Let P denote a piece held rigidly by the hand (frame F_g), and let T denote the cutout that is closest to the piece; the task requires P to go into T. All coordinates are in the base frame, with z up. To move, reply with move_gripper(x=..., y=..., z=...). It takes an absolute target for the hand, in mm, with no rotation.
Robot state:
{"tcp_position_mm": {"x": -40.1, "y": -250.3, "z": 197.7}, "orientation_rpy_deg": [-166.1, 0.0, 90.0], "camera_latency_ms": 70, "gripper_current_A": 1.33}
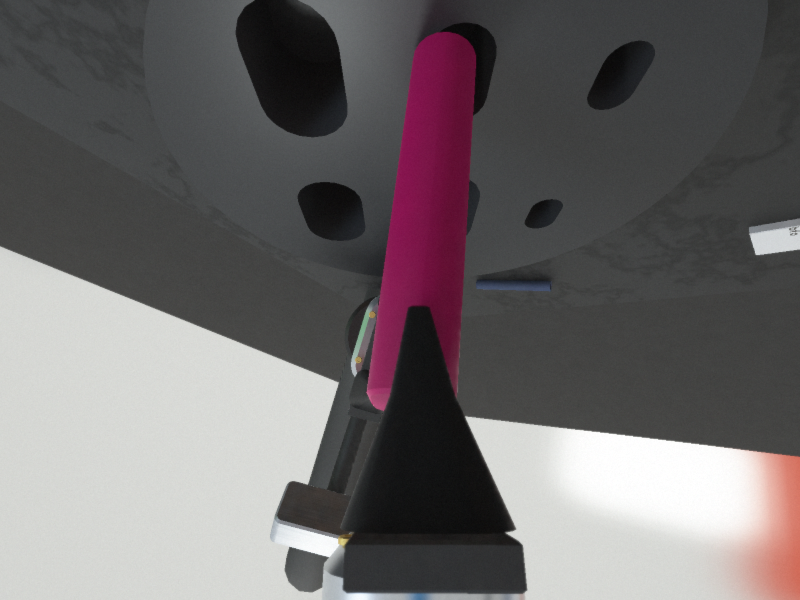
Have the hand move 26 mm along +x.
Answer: move_gripper(x=-14.1, y=-250.3, z=197.7)
